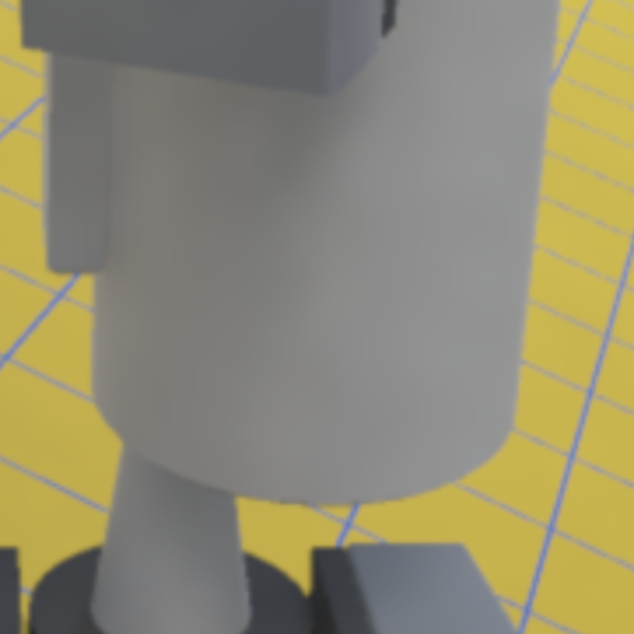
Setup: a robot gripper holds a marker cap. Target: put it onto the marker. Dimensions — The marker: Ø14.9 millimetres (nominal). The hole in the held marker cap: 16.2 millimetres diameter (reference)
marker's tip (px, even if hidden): (177, 416)
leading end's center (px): (301, 393)
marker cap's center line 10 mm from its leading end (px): (314, 196)
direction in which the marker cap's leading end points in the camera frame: [-0.01, 0.91, 0.42]
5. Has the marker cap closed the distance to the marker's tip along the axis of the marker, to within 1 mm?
yes
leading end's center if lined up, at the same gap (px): (177, 404)
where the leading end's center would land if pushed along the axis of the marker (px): (300, 406)
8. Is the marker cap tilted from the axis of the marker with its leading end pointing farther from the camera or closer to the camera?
farther
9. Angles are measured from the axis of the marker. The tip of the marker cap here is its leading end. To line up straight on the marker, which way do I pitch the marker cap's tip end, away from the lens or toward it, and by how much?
Toward the lens, 3°
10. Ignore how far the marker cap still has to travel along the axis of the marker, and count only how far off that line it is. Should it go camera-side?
Yes.
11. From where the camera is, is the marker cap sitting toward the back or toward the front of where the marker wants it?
back
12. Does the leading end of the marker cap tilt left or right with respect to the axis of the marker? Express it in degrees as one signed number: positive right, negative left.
-1
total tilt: 3°
